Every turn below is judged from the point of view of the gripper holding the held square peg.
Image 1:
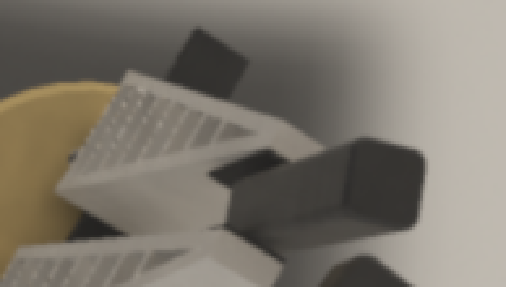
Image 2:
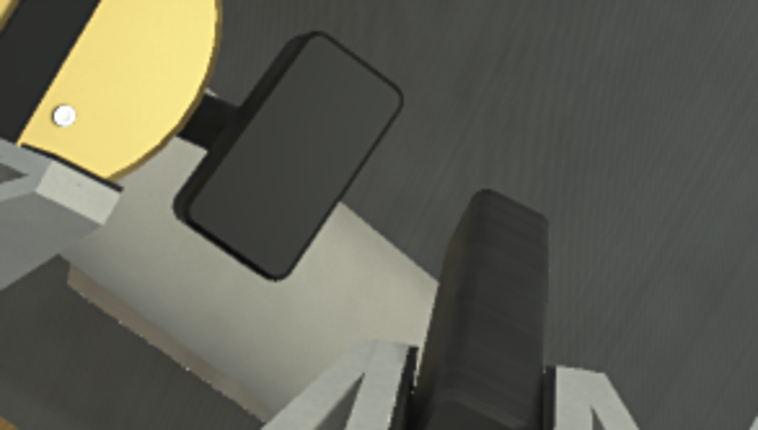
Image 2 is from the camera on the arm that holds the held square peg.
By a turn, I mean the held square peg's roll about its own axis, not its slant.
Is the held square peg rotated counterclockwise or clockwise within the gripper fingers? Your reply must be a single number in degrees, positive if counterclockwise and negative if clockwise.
-19

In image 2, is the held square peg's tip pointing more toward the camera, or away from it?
Away

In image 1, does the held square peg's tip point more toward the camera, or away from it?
Toward

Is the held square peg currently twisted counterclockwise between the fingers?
No
